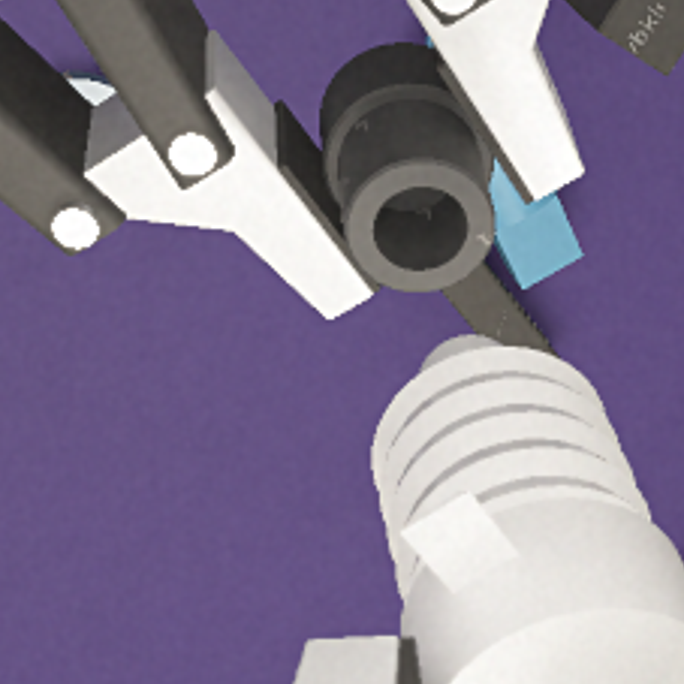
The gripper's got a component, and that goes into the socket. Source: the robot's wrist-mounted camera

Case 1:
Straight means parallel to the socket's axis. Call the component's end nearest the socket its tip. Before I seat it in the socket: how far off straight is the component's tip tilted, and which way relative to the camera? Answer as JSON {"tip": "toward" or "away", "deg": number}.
{"tip": "away", "deg": 4}

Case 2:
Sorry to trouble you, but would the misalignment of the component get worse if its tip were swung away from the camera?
Yes

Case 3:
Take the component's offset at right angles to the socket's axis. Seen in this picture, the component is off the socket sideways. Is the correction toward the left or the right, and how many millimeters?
Toward the left, 1.9 mm

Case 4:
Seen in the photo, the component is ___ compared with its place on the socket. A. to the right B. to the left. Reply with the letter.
A

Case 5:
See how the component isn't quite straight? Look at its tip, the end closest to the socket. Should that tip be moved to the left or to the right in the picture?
Right

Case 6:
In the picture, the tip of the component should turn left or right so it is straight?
right
